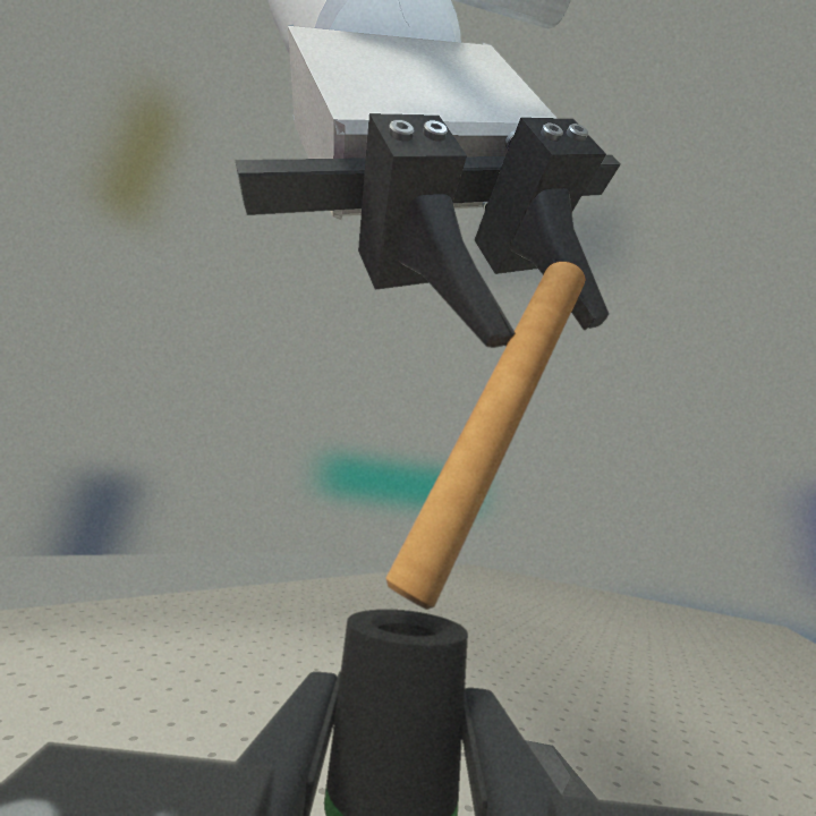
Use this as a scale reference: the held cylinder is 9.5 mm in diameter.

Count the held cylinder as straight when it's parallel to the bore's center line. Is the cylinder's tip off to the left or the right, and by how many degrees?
The left, 23°
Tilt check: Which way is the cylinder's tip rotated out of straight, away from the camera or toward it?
The tip is rotated 8° toward the camera.
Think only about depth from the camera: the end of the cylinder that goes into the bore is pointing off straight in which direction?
Toward the camera
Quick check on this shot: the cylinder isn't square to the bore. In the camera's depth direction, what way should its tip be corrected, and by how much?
Away from the camera, 8°
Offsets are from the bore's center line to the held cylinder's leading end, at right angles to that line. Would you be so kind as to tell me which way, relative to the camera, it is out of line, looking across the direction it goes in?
Away from the camera
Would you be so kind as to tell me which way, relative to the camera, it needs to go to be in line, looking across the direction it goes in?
Toward the camera
